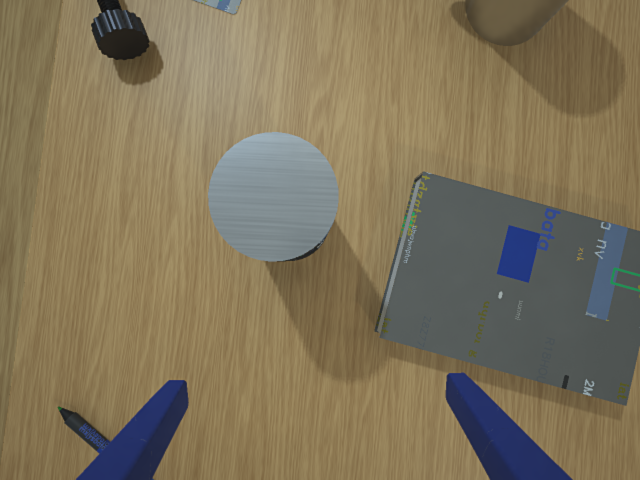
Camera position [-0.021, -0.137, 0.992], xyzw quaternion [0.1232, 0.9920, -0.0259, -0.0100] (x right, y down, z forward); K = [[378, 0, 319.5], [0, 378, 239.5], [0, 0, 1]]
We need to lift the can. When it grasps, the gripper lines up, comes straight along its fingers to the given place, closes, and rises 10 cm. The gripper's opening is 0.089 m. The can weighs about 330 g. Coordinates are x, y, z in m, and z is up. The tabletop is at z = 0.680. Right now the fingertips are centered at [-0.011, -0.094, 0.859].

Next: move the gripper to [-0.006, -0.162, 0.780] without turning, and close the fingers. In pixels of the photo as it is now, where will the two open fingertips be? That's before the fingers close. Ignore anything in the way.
[198, 225] and [356, 222]

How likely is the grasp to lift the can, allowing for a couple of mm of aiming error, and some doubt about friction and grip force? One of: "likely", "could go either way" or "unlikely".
likely
